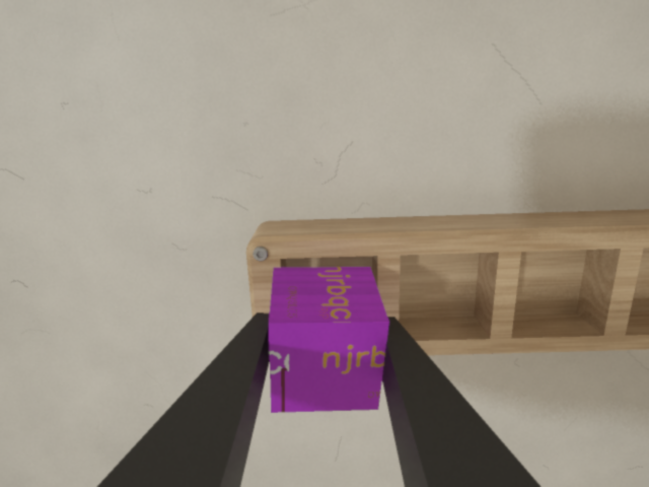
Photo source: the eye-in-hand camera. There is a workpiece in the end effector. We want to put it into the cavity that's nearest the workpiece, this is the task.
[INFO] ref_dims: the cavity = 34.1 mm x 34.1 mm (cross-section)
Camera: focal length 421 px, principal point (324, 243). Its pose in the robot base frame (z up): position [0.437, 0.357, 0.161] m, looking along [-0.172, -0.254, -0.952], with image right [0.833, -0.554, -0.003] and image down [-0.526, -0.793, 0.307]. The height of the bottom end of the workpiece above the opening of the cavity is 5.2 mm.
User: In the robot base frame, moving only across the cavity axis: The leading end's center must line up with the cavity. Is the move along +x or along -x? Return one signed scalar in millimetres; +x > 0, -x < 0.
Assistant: 3
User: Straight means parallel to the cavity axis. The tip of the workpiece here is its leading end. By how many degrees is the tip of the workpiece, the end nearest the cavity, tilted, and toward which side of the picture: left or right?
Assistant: 4° to the left
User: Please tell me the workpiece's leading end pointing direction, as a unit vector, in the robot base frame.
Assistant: [0.01, 0.15, -0.99]
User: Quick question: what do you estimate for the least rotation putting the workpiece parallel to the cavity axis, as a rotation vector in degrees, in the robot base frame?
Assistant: [-9, 1, 0]
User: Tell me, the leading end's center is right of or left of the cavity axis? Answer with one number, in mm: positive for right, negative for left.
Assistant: -3
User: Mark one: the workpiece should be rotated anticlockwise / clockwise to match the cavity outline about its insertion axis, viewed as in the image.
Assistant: anticlockwise
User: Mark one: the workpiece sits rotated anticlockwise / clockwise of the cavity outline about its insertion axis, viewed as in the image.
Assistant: clockwise
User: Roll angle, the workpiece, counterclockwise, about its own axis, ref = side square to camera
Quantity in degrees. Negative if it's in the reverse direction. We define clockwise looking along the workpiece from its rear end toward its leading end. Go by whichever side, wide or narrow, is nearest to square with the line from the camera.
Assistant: -7
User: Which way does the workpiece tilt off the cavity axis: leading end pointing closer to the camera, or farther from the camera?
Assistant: Closer
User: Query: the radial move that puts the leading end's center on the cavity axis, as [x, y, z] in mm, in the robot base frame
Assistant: [2.7, -2.0, 0.0]
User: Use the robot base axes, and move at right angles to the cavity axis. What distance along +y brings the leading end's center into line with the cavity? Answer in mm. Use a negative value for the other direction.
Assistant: -2
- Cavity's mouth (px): (330, 301)
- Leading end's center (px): (320, 307)
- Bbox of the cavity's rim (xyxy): [280, 255, 377, 344]
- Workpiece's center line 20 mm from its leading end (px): (324, 344)
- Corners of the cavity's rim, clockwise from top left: (280, 258), (377, 255), (377, 342), (285, 344)
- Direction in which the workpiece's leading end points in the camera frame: [-0.07, -0.43, 0.90]
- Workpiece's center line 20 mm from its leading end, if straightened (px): (320, 337)
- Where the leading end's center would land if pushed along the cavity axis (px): (321, 301)
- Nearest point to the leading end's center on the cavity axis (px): (330, 308)
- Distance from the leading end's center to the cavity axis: 3 mm
